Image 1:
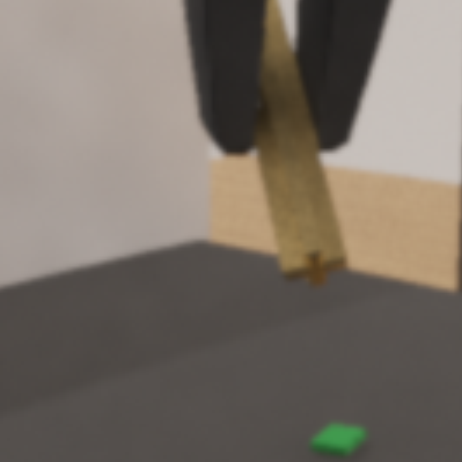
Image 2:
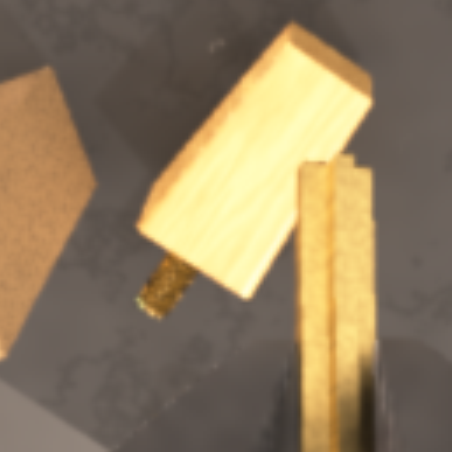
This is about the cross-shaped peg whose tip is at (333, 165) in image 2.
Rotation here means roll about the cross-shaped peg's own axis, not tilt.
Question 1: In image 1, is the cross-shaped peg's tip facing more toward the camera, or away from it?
Toward
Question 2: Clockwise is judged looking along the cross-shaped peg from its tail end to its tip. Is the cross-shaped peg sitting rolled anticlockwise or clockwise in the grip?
Clockwise
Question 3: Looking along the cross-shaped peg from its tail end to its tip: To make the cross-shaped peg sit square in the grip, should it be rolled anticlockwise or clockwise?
Anticlockwise
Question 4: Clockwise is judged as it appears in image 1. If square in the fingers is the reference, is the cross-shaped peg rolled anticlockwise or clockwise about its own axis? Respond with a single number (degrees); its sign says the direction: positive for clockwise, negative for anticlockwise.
-17.0
